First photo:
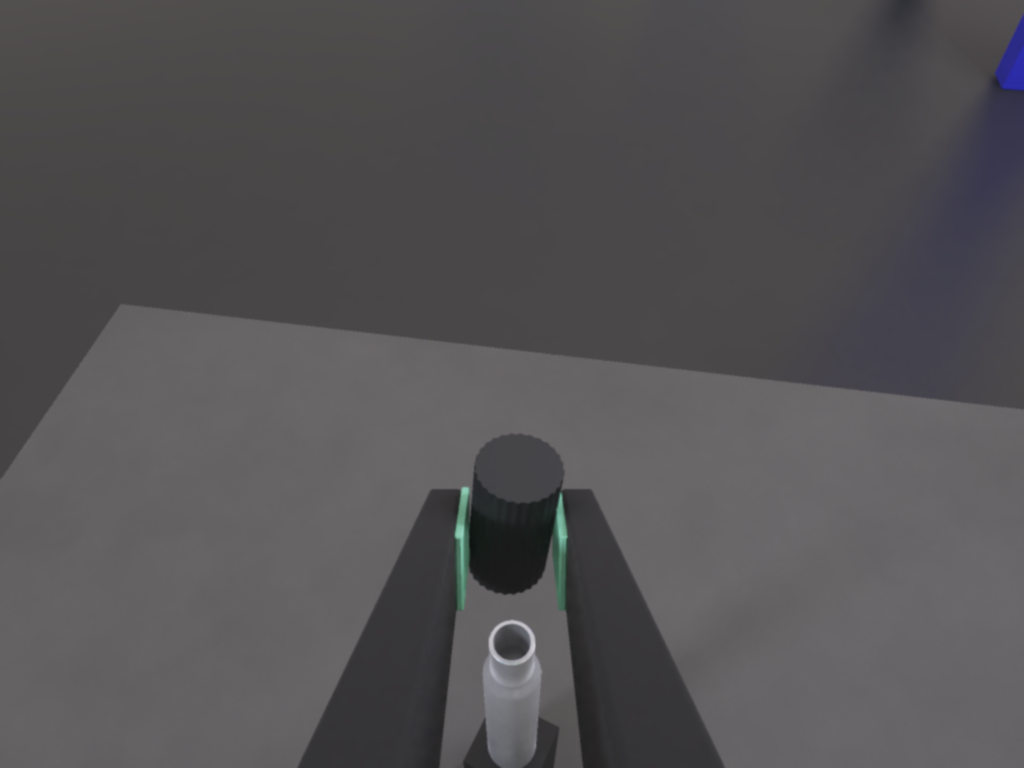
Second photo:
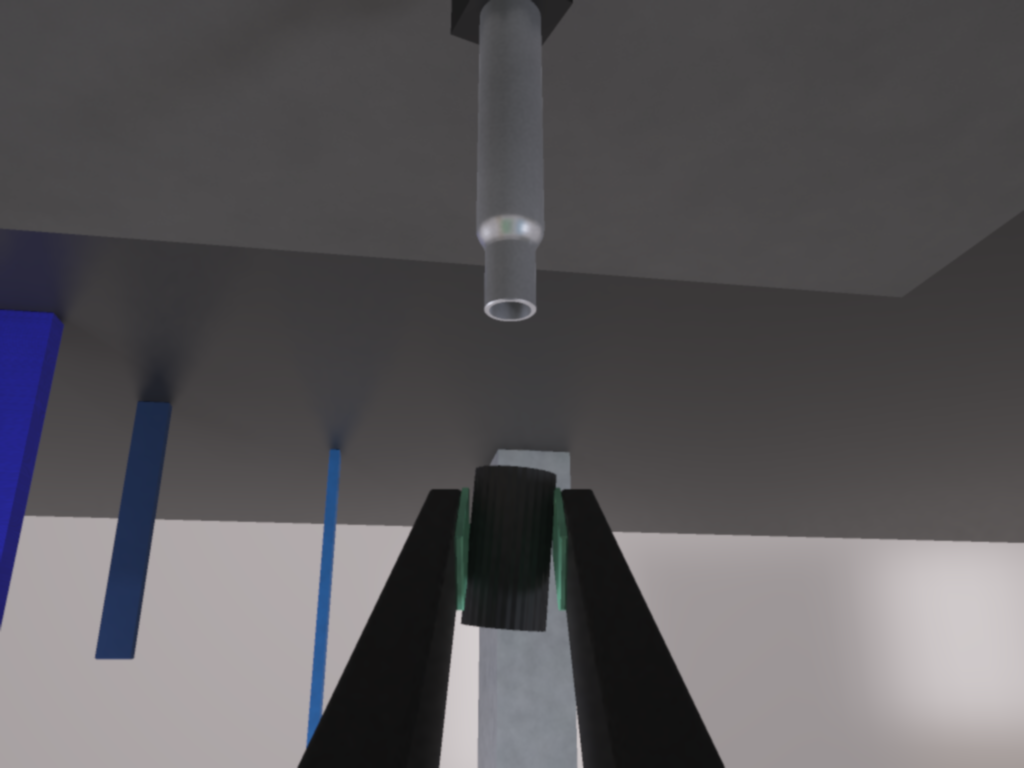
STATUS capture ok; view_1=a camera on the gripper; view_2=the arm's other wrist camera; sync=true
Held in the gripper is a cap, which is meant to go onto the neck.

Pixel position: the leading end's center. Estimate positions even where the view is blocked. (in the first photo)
(506, 559)
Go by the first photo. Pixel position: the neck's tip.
(512, 641)
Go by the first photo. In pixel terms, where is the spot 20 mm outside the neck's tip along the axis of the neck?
(512, 605)
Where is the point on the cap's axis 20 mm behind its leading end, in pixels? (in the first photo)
(514, 502)
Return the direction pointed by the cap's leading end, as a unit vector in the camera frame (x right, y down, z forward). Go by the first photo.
[-0.08, 0.71, 0.70]
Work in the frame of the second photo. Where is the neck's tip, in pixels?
(510, 310)
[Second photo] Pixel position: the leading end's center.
(516, 472)
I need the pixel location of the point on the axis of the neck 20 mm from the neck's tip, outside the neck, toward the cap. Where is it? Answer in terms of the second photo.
(510, 397)
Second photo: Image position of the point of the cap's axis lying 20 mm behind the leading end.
(507, 571)
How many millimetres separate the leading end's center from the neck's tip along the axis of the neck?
35.2 mm
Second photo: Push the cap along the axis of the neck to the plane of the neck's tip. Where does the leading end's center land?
(515, 317)
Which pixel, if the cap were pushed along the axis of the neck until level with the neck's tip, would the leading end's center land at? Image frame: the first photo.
(507, 628)
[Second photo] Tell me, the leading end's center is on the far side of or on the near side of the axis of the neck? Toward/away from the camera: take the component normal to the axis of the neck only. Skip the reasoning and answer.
far side
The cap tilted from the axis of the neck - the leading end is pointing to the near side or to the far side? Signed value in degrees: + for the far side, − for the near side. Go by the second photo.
-5
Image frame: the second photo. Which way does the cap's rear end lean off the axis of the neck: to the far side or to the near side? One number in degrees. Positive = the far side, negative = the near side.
5
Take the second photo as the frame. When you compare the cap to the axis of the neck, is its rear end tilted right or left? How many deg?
5° left
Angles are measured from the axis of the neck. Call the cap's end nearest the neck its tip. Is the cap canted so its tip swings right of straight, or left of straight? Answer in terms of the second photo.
Right
